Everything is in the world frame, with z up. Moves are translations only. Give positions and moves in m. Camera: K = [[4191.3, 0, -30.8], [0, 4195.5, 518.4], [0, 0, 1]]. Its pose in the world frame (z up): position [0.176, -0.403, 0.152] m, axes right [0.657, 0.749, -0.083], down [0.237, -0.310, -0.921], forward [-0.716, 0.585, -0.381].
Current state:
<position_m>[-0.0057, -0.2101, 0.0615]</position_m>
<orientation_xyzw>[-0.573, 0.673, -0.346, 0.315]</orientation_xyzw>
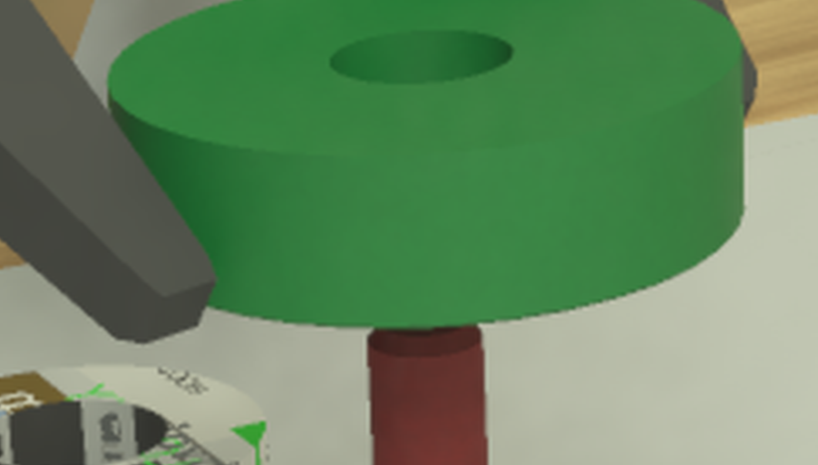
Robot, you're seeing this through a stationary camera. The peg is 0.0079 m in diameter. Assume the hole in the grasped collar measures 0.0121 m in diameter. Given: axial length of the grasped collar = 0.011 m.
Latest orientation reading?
[-0.573, 0.673, -0.346, 0.315]
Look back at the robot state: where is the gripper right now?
[-0.0057, -0.2101, 0.0615]
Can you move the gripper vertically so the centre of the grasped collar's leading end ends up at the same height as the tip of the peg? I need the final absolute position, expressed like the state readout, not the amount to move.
[-0.0057, -0.2101, 0.0539]
